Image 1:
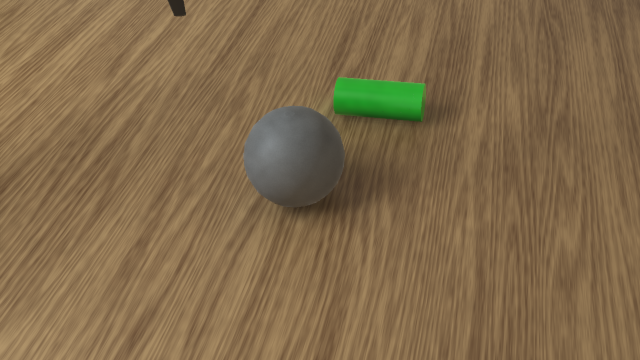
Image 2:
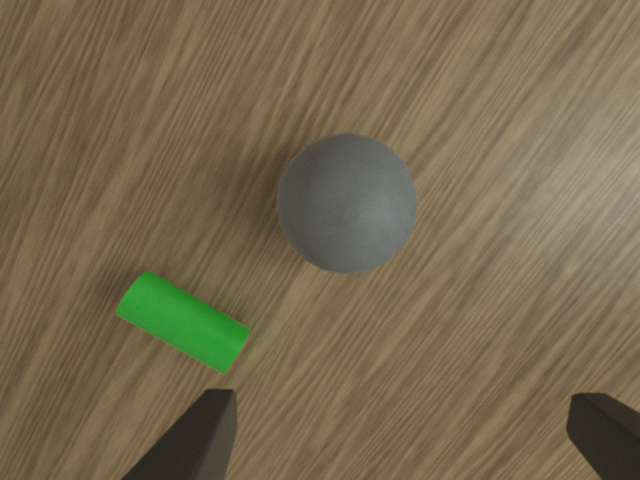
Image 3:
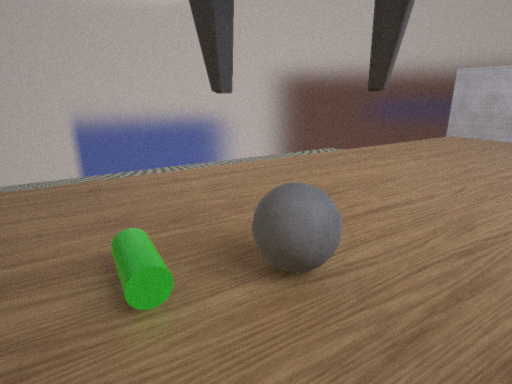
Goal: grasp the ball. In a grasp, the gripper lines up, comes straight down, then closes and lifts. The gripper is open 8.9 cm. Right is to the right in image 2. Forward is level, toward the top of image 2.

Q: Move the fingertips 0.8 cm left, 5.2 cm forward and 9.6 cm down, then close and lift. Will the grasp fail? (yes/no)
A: no

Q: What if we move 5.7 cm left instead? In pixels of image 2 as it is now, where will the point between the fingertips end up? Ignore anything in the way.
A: [191, 410]

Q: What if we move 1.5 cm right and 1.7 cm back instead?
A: [453, 464]
